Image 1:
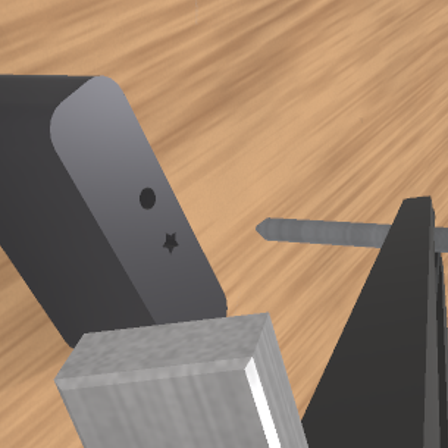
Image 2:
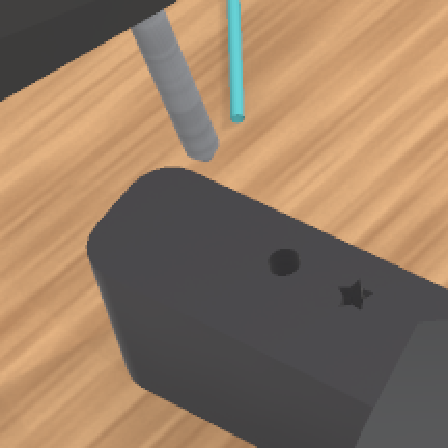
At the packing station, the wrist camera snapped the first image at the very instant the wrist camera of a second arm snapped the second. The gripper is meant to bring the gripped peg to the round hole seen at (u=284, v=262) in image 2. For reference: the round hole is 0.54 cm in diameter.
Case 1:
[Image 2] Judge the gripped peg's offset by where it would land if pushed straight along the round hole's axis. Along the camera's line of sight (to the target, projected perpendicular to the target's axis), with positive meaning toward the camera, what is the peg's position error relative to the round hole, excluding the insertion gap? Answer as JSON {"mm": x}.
{"mm": 5.8}
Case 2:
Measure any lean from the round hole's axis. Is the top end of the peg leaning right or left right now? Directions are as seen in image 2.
Left
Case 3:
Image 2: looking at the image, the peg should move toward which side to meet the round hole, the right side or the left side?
the right side
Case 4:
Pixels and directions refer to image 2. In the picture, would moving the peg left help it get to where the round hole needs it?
No
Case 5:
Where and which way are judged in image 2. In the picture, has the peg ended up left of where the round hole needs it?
Yes
